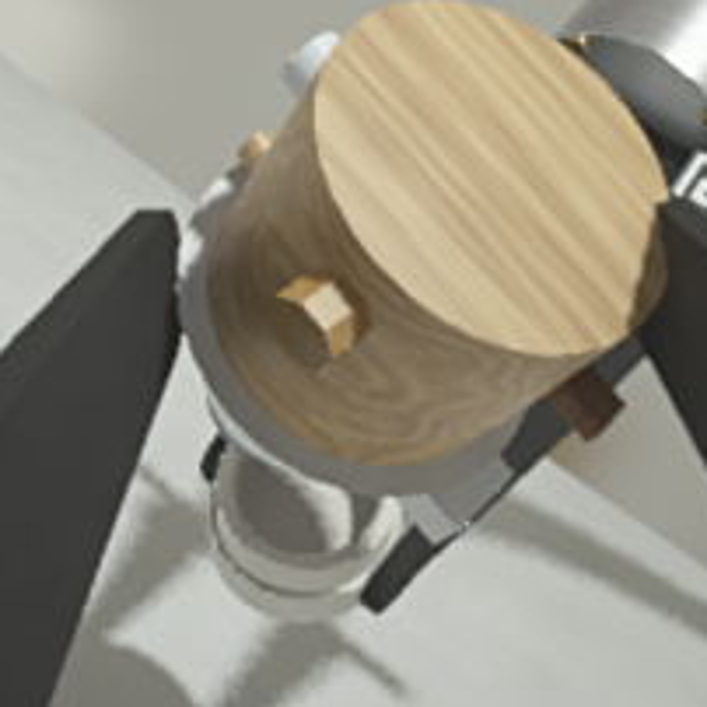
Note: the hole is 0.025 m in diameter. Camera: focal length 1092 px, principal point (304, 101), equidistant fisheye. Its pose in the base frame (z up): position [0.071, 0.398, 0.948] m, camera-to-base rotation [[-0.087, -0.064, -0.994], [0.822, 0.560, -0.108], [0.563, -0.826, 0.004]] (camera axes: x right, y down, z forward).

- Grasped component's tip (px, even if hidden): (274, 401)
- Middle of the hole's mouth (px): (308, 485)
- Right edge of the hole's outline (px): (381, 491)
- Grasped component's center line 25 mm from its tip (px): (334, 340)
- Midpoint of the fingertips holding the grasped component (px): (407, 259)
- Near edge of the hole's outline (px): (302, 551)
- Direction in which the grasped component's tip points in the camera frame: [-0.37, 0.57, 0.73]
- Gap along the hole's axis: 15.4 mm
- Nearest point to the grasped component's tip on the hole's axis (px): (314, 444)
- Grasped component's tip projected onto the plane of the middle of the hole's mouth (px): (271, 444)
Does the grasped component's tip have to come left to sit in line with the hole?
No
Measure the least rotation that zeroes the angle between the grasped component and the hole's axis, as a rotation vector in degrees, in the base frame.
[13, 3, -15]
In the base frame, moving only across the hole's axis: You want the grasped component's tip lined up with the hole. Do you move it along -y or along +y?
+y
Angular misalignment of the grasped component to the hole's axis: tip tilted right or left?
Left
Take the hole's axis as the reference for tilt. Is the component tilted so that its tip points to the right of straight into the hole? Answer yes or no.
no
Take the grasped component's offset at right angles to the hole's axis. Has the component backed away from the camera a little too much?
Yes
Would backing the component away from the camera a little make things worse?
Yes
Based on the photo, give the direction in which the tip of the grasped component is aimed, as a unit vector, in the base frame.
[-0.73, -0.07, -0.68]
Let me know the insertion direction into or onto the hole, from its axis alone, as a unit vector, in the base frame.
[-0.74, 0.28, -0.62]
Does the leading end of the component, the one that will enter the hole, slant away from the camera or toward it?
away
